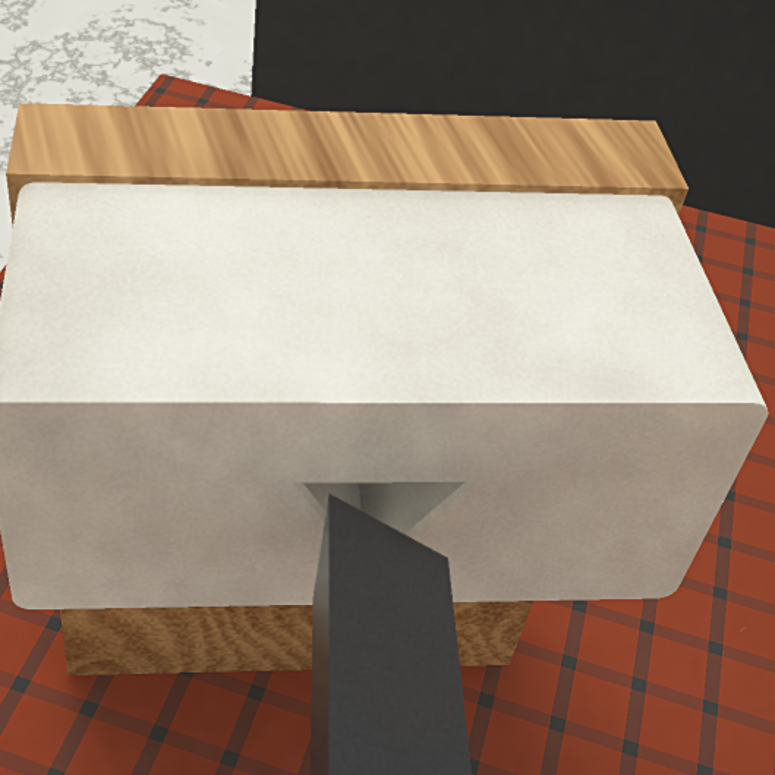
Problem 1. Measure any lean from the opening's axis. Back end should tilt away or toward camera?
away

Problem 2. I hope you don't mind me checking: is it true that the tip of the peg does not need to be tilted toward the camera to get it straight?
No

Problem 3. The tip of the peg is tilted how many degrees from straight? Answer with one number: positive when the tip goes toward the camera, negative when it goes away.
-9°

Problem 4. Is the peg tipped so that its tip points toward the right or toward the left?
Its tip points toward the right.

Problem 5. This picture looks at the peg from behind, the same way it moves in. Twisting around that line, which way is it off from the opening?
Clockwise.

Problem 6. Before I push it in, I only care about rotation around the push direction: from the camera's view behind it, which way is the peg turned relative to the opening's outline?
Clockwise

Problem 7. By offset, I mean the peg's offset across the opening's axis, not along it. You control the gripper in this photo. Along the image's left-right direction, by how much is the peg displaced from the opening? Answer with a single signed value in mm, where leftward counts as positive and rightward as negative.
+4 mm

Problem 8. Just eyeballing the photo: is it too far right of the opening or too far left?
It's too far left.

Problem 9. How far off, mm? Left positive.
4 mm

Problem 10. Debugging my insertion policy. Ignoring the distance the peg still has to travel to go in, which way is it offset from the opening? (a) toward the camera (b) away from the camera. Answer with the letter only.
a
